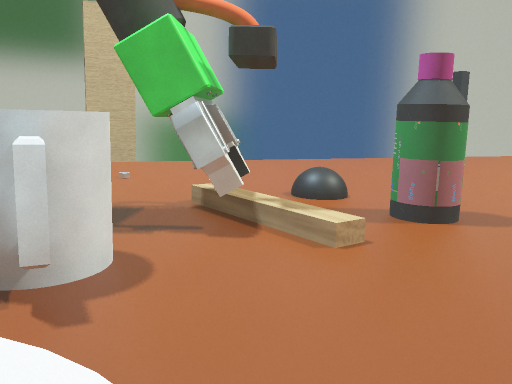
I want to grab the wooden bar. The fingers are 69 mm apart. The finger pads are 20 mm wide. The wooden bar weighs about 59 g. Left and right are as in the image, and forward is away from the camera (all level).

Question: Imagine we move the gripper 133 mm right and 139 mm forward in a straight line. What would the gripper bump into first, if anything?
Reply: The dome
